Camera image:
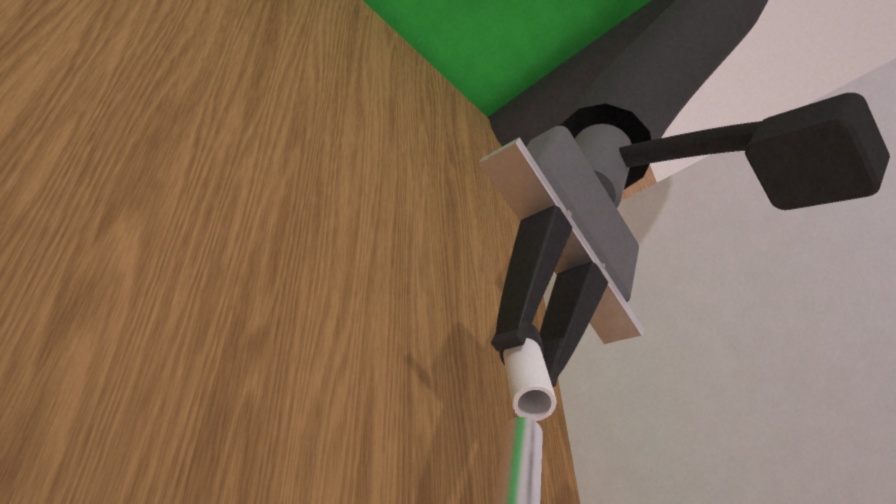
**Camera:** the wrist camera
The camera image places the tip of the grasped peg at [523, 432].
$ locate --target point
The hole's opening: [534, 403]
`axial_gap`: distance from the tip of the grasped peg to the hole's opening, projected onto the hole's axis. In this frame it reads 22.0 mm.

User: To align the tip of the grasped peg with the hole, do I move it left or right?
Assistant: Right

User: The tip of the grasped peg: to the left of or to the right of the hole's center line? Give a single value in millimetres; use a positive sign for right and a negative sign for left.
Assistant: -5.6

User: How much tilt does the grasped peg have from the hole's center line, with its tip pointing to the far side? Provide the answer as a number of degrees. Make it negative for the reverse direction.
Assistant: +3

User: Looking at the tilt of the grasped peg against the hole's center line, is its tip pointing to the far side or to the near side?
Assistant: Far side

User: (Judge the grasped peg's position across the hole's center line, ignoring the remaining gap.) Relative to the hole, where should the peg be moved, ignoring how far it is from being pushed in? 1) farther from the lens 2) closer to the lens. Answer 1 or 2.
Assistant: 1

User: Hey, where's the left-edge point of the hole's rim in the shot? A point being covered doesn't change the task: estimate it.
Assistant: [518, 407]

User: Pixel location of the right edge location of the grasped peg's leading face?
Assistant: [542, 431]

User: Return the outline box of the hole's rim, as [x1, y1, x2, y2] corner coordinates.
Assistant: [517, 389, 551, 417]

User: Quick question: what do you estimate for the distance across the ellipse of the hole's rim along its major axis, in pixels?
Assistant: 34 px

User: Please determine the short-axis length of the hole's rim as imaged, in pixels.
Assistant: 28 px

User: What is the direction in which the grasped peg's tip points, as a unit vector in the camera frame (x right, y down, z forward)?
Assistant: [0.20, -0.34, 0.92]

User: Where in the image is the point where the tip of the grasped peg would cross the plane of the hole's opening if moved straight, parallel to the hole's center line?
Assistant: [514, 389]

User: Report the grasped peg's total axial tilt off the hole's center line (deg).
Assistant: 11°
